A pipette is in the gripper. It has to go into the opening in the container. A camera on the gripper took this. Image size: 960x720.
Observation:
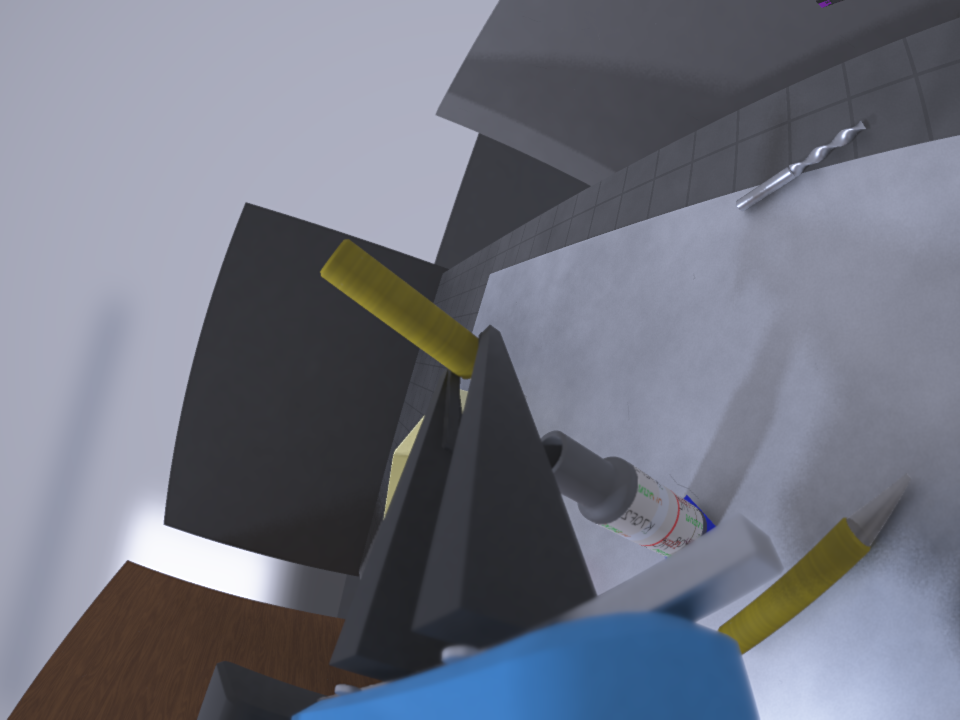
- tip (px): [524, 398]
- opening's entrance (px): [546, 455]
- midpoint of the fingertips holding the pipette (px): [469, 352]
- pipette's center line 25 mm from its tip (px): [471, 359]
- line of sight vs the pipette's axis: 61°

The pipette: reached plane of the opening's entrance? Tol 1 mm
yes
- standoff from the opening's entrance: 0.2 mm
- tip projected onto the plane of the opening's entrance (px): [524, 398]

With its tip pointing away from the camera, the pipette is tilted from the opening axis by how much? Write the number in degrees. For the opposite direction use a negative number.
-1

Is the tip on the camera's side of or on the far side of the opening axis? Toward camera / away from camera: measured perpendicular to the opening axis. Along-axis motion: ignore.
far side

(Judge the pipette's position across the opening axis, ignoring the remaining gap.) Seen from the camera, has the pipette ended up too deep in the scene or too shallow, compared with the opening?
Too deep

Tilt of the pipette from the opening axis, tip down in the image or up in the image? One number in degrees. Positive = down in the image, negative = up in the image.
+3
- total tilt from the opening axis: 3°
